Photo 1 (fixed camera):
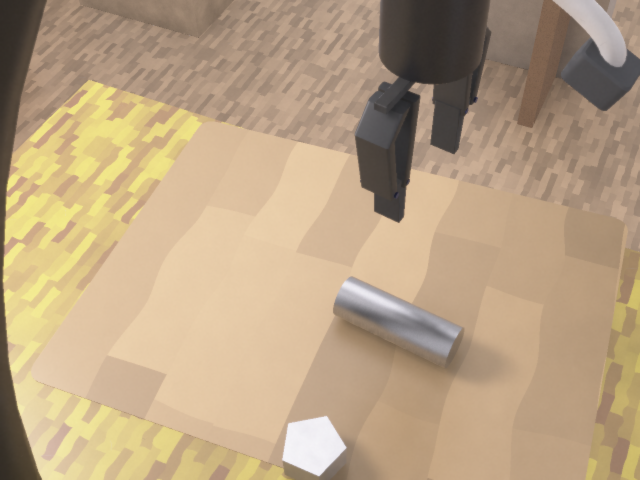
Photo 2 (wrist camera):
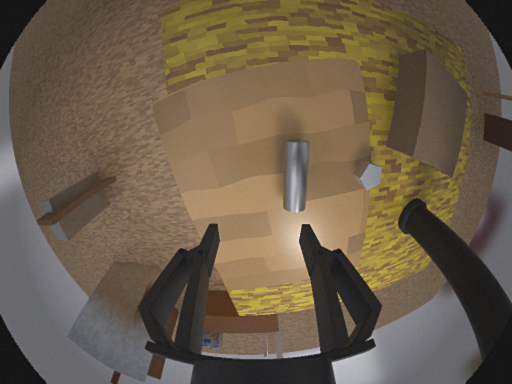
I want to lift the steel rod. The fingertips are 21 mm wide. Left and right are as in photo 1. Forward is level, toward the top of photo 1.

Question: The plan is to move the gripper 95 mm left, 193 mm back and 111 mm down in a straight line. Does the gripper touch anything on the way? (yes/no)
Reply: yes
